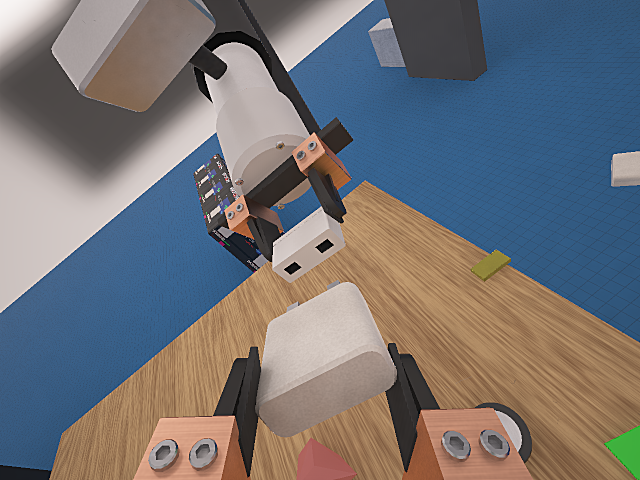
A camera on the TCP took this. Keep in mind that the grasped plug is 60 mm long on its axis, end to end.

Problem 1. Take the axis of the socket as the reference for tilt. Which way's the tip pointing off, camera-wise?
Away from the camera.

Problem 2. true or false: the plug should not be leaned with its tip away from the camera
true

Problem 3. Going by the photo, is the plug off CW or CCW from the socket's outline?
It's off 11.2° CW.

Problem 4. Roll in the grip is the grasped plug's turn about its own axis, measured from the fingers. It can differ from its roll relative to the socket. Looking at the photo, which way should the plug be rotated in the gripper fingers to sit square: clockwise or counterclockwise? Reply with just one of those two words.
clockwise

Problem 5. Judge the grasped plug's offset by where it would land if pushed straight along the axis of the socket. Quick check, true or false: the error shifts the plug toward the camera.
False
